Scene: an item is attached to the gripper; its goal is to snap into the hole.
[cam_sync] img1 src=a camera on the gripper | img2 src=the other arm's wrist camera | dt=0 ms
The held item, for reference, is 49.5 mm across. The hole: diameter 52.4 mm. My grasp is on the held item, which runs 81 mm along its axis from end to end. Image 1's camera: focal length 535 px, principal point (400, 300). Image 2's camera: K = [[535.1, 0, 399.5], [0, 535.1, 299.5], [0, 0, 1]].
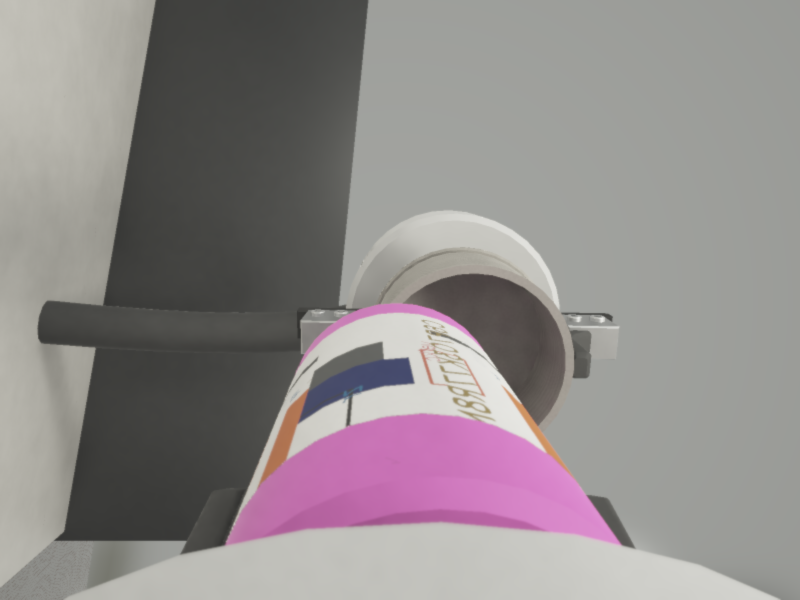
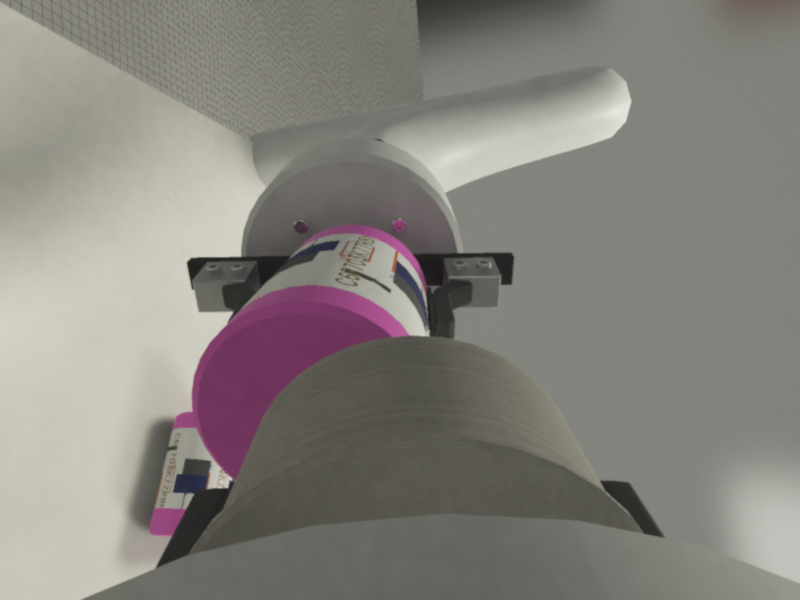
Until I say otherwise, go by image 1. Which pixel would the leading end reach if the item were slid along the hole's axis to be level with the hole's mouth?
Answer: (395, 375)
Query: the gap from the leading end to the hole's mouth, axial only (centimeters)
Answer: 1.81 cm
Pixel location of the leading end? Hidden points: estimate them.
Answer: (394, 400)
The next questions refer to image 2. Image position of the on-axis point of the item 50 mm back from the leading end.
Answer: (342, 327)
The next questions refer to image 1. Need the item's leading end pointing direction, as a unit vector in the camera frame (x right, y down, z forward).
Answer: [-0.05, -0.20, 0.98]
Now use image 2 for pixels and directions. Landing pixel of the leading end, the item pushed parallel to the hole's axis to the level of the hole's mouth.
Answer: (291, 474)
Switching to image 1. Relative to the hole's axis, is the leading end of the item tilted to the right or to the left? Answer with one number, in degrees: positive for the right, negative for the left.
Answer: -3
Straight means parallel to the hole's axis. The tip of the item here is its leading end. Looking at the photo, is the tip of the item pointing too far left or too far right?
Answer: It's pointing too far left.
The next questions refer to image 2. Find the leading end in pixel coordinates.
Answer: (307, 418)
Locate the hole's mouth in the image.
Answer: (412, 486)
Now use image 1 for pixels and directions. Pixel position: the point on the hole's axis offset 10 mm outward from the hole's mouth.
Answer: (475, 379)
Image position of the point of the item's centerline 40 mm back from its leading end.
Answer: (405, 490)
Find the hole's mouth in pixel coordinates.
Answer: (470, 366)
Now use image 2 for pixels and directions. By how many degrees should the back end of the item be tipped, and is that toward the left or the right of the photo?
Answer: 3°, toward the left.
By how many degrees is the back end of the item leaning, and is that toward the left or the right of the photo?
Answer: 3°, toward the right.
